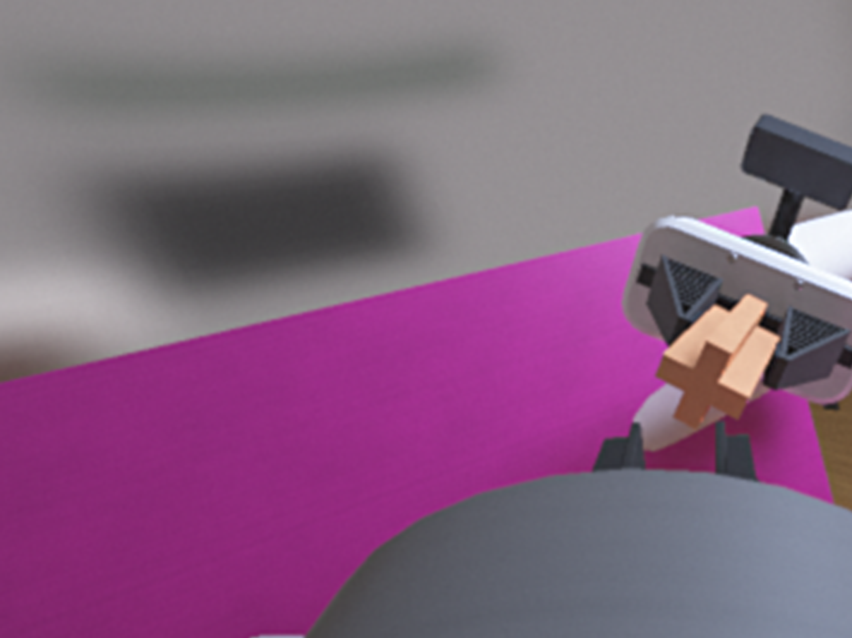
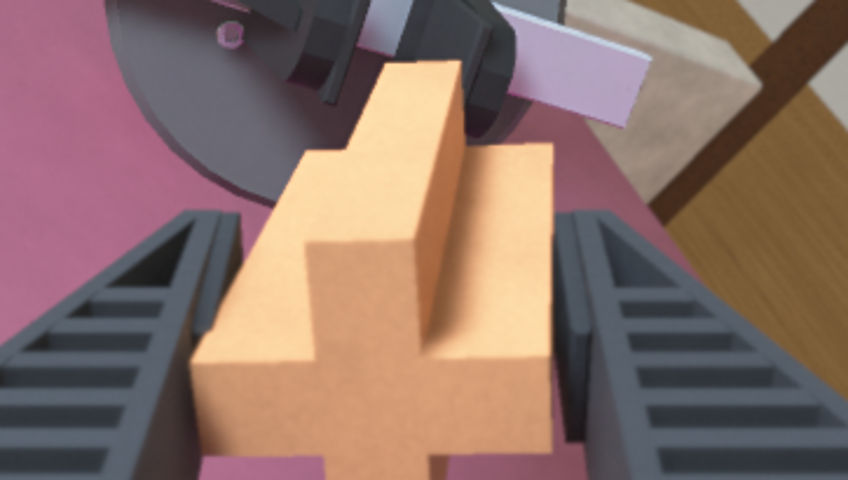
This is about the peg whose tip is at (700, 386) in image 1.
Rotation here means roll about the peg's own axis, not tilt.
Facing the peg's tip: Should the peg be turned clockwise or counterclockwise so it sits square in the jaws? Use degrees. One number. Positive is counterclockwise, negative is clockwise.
3

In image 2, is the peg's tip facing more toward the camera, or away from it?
Away

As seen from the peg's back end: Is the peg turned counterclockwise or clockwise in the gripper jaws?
Counterclockwise
